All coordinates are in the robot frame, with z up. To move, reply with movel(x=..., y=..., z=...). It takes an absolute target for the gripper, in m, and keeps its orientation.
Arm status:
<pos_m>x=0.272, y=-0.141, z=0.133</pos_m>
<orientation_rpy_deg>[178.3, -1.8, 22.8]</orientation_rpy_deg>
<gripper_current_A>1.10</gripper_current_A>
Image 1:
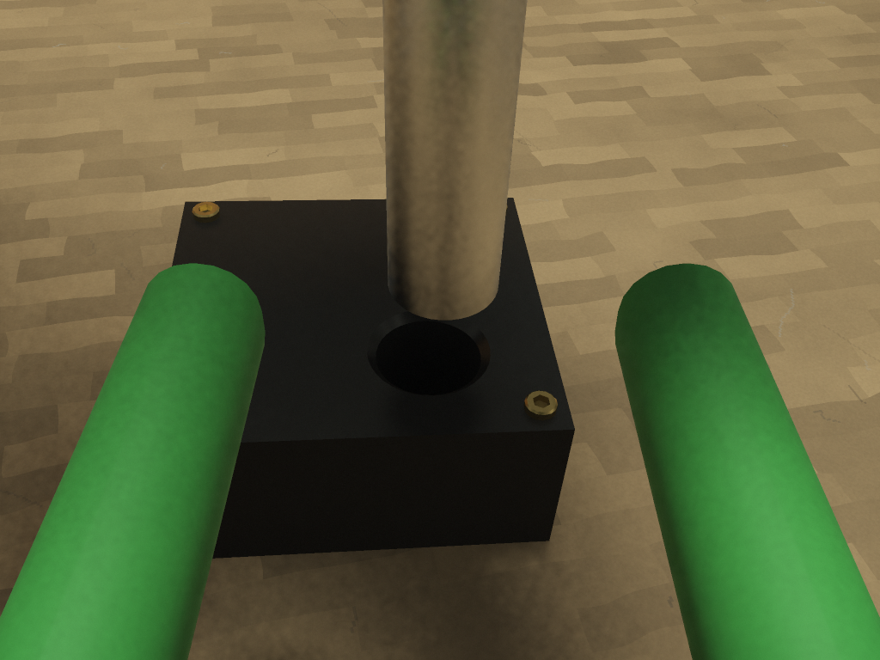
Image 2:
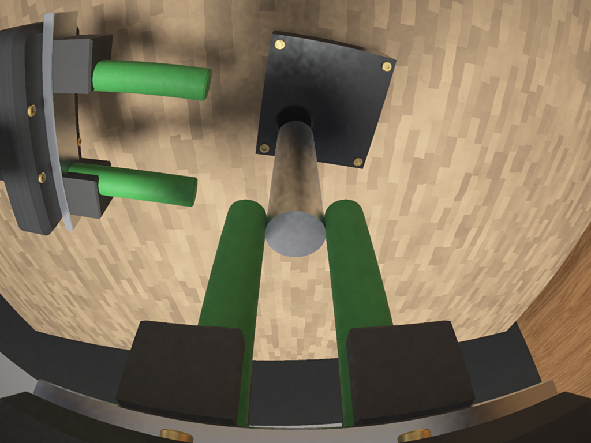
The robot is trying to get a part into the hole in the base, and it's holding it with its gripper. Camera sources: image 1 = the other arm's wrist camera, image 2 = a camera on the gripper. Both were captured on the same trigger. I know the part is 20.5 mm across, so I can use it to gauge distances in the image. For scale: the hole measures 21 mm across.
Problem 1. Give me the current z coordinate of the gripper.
0.133 m
